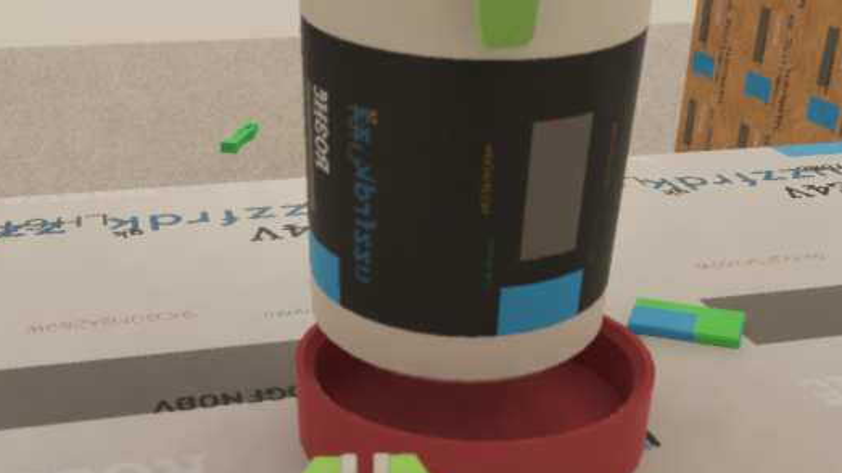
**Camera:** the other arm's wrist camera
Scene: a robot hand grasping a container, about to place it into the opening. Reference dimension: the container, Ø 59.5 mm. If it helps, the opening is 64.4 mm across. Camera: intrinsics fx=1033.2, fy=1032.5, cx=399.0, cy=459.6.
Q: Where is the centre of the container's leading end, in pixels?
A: x=456, y=309

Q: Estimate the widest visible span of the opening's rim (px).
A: 323 px

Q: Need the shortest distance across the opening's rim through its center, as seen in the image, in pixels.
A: 143 px

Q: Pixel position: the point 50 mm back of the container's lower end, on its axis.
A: x=470, y=60

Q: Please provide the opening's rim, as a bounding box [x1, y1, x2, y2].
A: [313, 291, 636, 435]

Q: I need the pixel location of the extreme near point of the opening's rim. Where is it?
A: x=471, y=434

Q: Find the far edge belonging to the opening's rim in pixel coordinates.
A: x=475, y=291

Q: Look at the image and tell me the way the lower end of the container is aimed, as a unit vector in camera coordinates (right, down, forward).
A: [-0.02, 0.79, 0.61]

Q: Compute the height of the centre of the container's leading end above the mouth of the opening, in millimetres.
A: 5 mm

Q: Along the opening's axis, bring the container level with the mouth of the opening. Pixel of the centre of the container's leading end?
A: x=455, y=333

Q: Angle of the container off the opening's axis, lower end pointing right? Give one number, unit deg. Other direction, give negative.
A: -0.9

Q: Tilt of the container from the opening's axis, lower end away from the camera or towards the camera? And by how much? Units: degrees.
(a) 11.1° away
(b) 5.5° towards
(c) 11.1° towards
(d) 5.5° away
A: d

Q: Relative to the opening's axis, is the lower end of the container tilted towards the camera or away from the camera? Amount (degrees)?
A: Away, 5.5°

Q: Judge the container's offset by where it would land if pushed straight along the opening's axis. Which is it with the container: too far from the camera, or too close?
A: Too far from the camera, 9 mm.

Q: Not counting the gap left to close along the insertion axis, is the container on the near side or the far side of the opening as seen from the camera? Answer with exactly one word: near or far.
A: far

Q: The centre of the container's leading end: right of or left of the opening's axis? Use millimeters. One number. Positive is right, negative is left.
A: -4

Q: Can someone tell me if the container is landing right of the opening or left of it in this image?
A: It's landing left of it.
